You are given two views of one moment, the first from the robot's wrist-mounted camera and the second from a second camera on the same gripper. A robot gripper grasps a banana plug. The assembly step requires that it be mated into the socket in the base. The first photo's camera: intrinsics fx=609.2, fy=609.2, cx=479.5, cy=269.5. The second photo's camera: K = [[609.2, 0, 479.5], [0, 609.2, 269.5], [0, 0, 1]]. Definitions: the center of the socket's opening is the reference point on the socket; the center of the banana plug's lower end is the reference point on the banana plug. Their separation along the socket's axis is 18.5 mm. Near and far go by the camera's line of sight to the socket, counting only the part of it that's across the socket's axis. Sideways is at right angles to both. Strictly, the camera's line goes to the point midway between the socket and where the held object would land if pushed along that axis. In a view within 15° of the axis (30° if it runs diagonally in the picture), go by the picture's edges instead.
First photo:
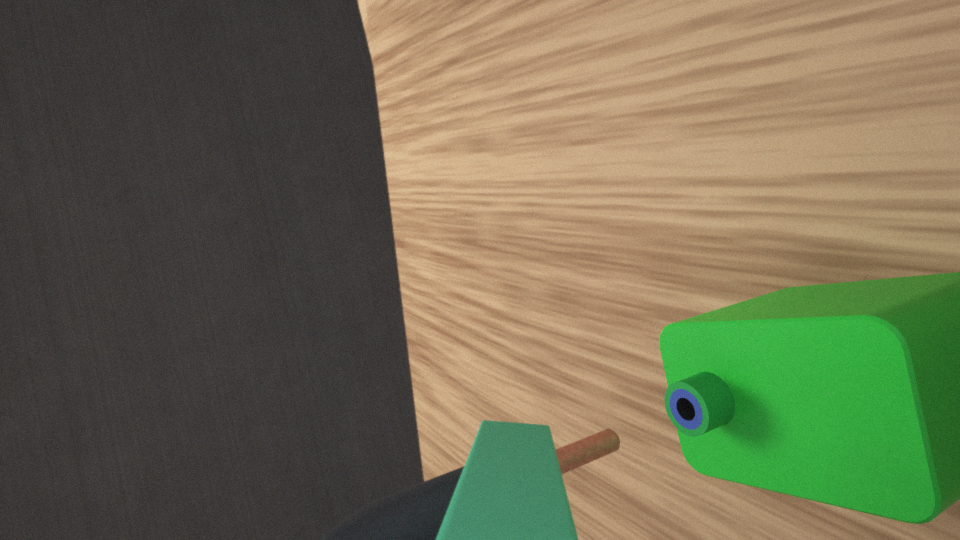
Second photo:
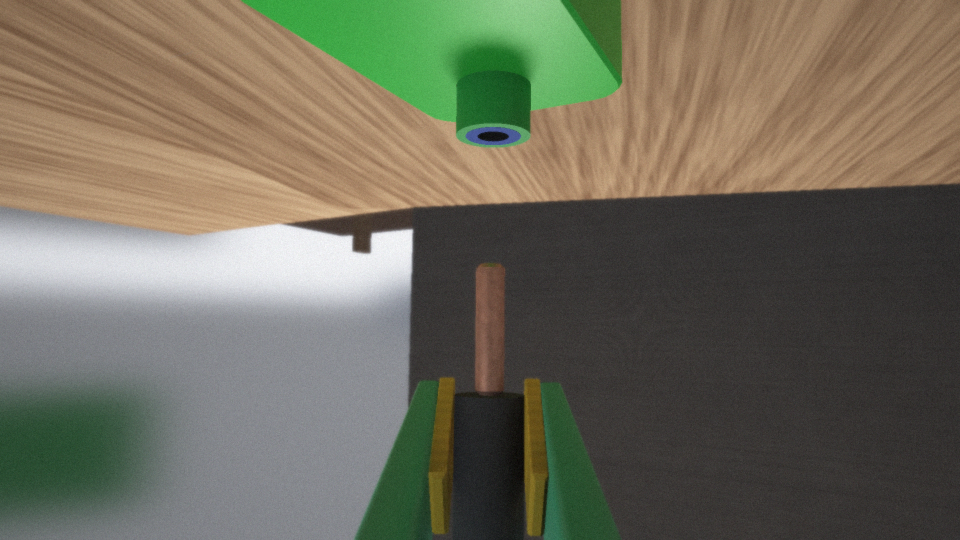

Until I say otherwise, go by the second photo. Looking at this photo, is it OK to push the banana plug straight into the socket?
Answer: Yes. It's lined up and straight, so guide it straight in.

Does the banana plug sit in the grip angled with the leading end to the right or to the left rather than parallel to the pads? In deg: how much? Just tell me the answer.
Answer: 0°
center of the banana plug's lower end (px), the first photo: (614, 438)
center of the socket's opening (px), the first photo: (685, 409)
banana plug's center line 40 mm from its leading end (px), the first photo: (407, 524)
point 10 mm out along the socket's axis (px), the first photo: (648, 424)
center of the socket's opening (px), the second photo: (493, 136)
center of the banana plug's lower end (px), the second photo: (490, 264)
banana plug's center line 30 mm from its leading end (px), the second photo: (488, 485)
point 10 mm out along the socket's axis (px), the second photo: (492, 204)
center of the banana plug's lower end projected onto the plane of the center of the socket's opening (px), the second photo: (491, 135)
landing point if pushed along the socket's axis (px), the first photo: (686, 408)
